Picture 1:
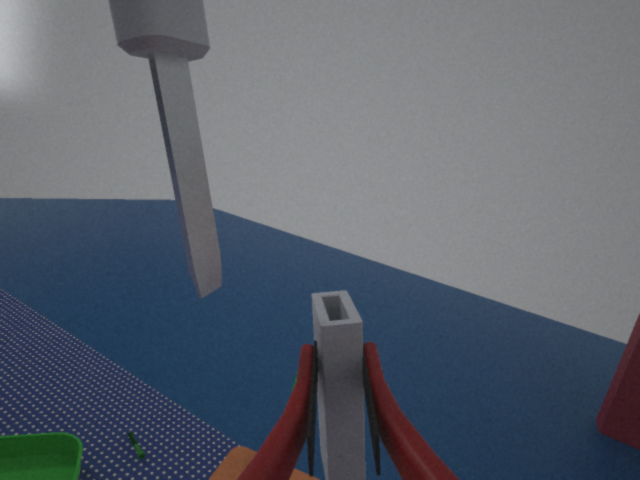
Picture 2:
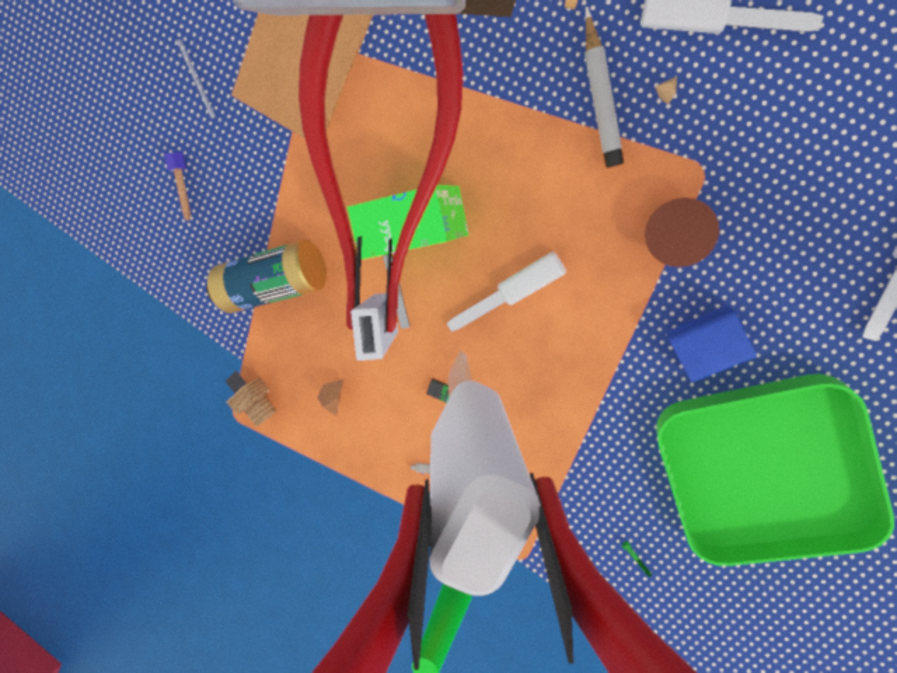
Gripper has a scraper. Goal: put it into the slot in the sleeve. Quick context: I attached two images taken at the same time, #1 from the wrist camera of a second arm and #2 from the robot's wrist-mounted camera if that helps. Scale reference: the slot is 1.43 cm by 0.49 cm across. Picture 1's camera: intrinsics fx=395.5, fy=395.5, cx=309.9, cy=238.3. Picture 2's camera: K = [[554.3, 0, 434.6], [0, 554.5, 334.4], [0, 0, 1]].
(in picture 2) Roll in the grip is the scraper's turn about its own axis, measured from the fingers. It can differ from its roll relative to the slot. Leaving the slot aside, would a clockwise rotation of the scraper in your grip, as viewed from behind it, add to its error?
Yes
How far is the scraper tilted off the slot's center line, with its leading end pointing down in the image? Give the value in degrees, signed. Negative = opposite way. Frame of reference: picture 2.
-1
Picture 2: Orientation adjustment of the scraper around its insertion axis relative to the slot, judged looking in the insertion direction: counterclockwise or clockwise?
counterclockwise
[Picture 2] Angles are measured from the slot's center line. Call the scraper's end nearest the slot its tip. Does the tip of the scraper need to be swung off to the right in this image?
Yes.
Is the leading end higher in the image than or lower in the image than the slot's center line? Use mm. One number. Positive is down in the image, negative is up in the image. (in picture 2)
9.5
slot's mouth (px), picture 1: (334, 306)
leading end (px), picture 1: (210, 291)
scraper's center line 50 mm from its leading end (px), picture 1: (176, 102)
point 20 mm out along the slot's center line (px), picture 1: (331, 231)
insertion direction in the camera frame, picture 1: [0.05, 0.96, 0.27]
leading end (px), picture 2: (455, 361)
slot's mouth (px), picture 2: (367, 334)
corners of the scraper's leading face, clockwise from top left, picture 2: (460, 350), (462, 351), (451, 372), (449, 371)
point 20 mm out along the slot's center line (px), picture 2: (357, 345)
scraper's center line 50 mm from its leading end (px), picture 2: (463, 405)
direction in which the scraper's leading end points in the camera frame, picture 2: [0.00, -0.21, 0.98]
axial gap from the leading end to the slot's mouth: 2.2 mm
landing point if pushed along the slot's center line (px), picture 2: (456, 360)
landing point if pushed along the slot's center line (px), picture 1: (211, 299)
